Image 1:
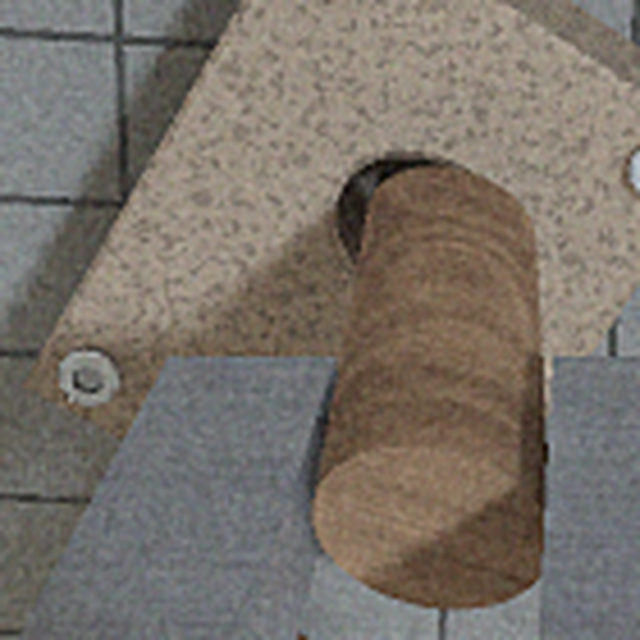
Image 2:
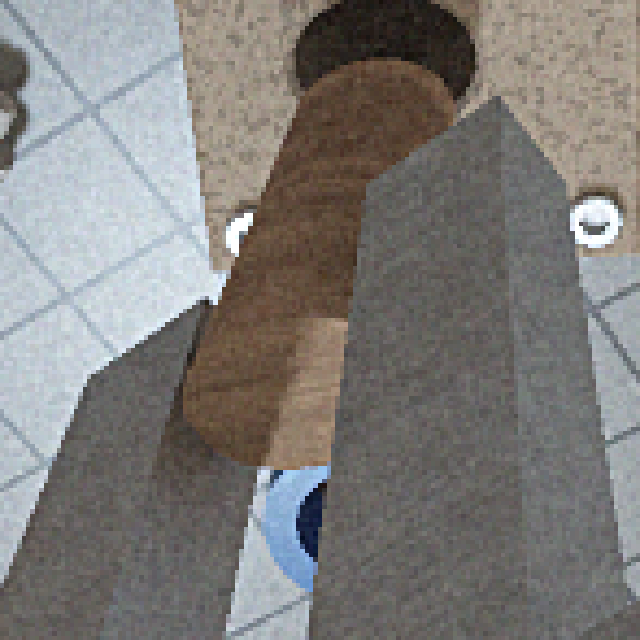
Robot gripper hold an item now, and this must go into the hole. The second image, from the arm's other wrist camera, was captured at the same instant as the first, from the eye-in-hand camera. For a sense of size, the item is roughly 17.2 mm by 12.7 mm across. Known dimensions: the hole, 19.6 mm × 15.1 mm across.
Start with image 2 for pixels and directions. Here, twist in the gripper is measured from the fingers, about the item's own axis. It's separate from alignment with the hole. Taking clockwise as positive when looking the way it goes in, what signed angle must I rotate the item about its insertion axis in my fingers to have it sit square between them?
-21°

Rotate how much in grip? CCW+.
+21°

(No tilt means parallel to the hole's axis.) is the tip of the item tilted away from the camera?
yes

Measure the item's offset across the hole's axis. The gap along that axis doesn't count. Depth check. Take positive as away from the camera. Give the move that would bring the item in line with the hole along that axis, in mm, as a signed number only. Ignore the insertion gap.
-3.9

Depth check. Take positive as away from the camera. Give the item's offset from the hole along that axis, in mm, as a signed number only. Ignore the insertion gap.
+3.9

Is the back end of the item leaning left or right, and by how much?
Left, 3°

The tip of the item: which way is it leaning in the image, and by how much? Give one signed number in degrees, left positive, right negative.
-3°

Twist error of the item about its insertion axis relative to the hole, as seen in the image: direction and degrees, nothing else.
counterclockwise 12°

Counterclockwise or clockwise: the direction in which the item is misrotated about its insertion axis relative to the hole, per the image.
counterclockwise
